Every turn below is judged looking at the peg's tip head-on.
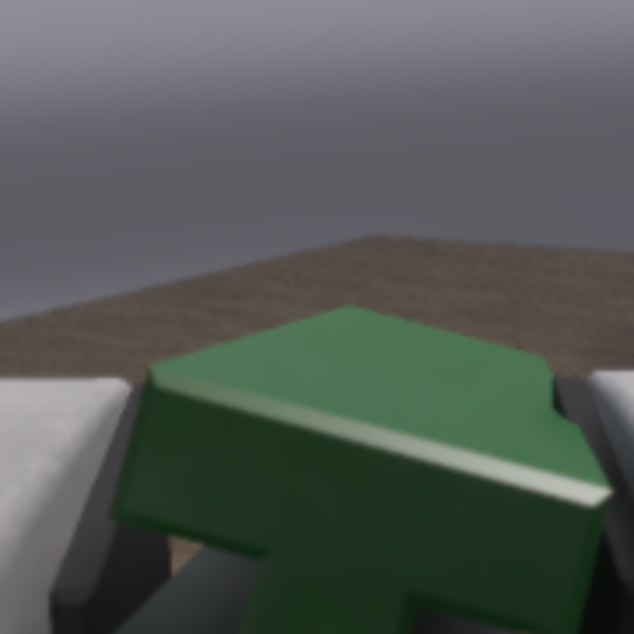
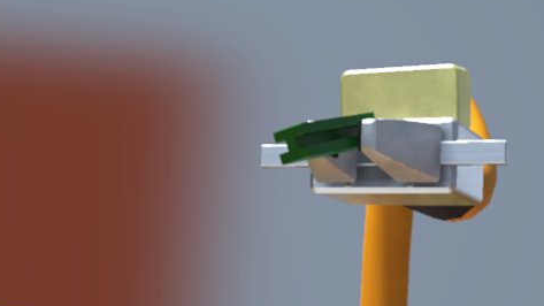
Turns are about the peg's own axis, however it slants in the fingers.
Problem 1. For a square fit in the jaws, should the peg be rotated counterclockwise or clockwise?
Clockwise
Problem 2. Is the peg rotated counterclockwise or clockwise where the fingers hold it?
Counterclockwise
